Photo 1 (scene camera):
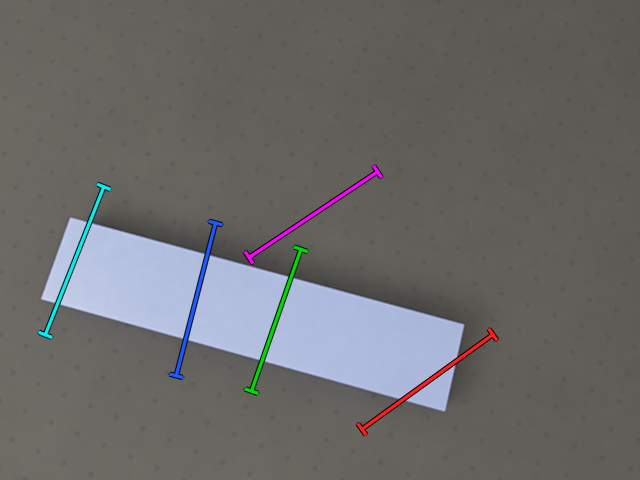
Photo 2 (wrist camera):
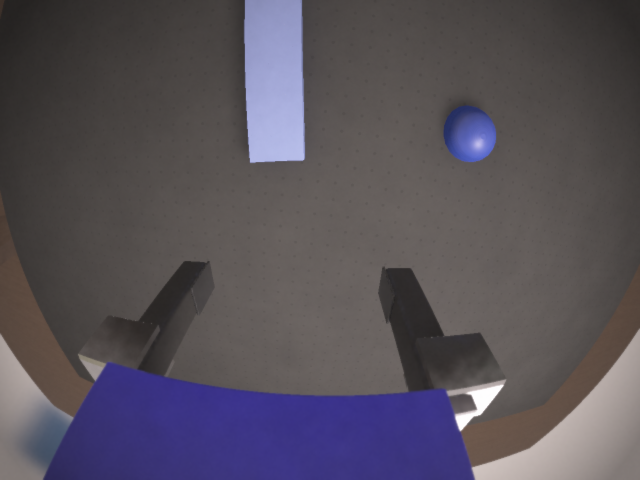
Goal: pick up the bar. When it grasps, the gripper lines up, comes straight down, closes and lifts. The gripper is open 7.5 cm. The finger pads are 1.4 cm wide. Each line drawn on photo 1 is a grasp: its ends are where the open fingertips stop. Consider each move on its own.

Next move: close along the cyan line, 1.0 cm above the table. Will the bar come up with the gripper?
Yes

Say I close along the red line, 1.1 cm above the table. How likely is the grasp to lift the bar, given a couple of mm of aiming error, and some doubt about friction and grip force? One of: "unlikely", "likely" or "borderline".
unlikely

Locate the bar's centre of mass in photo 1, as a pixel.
(254, 312)

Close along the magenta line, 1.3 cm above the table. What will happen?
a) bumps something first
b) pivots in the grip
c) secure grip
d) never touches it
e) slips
a
